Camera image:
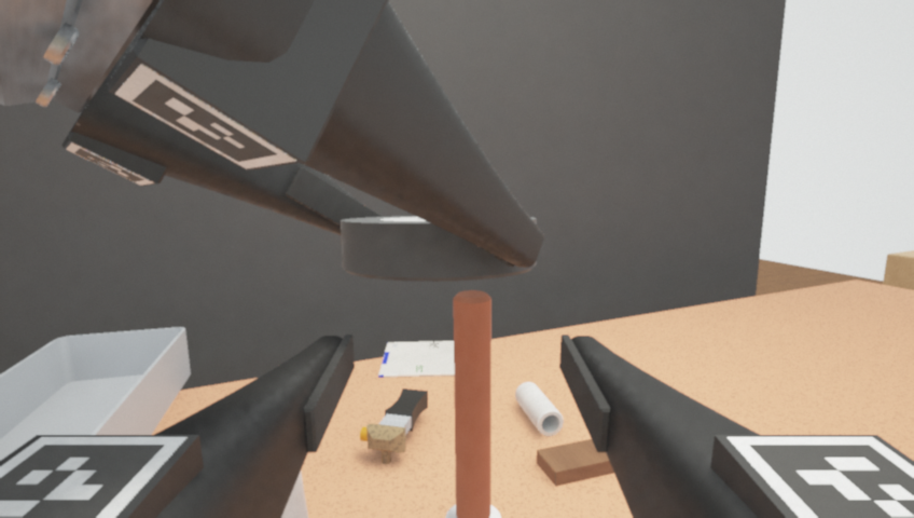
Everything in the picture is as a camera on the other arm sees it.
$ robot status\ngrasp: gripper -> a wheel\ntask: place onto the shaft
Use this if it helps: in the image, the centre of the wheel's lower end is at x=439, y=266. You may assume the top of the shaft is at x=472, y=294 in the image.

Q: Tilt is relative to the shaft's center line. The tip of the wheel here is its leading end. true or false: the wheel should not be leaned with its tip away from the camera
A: false
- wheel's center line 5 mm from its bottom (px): x=439, y=245
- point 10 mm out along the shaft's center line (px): x=472, y=252
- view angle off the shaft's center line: 75°
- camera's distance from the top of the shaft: 12.3 cm
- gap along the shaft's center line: 0.68 cm
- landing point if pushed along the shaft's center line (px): x=440, y=294
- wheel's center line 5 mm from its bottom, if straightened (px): x=439, y=245
